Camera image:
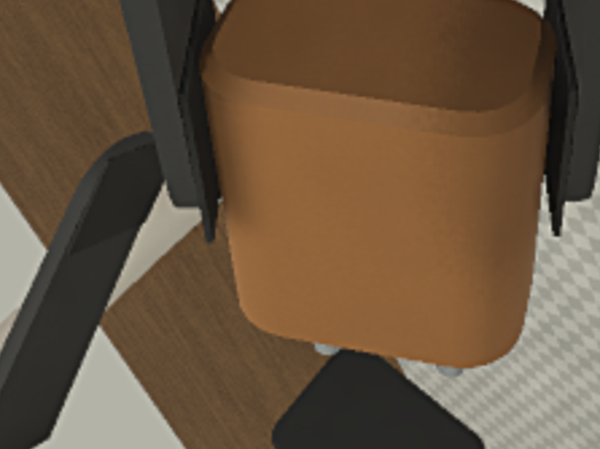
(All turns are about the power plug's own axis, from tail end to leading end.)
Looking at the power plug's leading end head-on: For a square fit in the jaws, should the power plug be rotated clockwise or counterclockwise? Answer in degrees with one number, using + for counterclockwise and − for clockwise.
-14

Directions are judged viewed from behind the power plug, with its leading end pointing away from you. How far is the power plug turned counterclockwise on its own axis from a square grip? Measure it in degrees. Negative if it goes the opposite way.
-14

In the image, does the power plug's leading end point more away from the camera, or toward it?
away

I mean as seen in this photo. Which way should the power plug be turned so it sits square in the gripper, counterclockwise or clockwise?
counterclockwise
